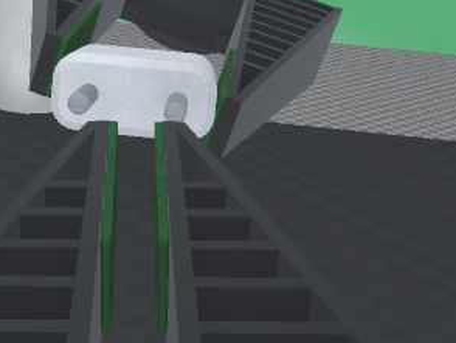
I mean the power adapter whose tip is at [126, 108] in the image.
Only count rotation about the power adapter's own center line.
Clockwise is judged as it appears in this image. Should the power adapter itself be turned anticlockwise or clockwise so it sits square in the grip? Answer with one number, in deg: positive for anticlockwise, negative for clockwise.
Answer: -13.8
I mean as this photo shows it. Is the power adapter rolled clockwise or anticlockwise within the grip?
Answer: anticlockwise
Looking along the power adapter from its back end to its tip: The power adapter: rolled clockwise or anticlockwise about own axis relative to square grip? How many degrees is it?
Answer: clockwise, 13.8 deg
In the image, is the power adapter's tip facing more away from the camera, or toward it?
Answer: toward
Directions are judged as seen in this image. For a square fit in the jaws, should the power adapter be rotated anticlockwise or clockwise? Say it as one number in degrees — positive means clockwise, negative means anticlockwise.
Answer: 13.8
